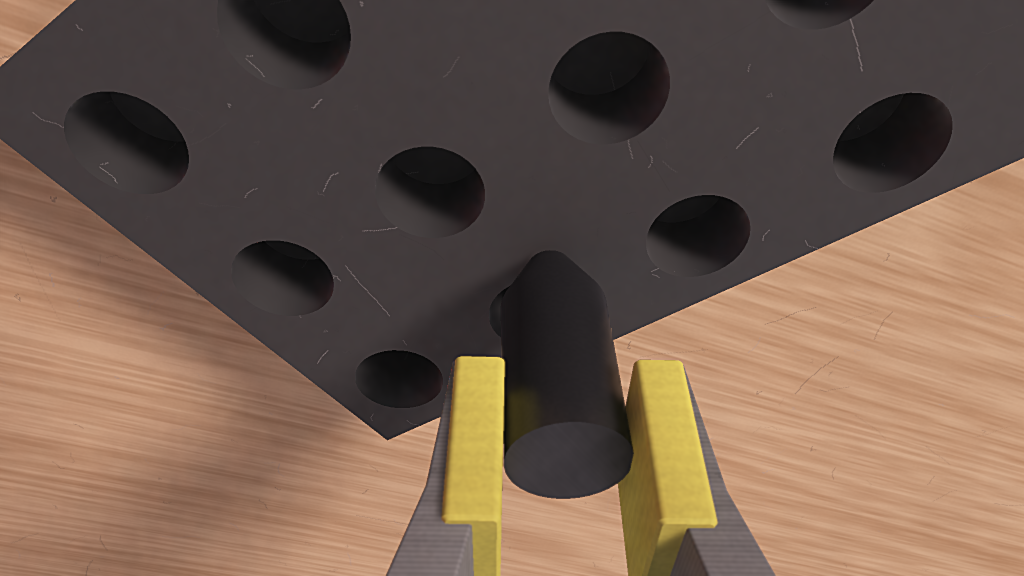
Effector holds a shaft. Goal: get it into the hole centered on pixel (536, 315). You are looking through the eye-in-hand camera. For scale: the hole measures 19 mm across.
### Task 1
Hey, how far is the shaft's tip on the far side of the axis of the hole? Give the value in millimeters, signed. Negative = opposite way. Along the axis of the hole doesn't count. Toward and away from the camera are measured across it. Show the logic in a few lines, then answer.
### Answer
Tip at [549, 267], hole at [536, 315]
Gap along the axis ≈ 0.2 mm
Pushed straight in, it lands at [549, 267]
Its miss has a component of 46.7 px towards the camera
Scale that way ≈ 3.81 px/mm
Offset = 46.7 / 3.81 = 12.3 mm
So: -12.3
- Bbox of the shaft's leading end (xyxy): [527, 250, 571, 284]
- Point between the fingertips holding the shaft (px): [563, 411]
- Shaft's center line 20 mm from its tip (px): [556, 344]
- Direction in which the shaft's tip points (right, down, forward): [-0.03, -0.66, 0.75]
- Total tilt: 0 deg
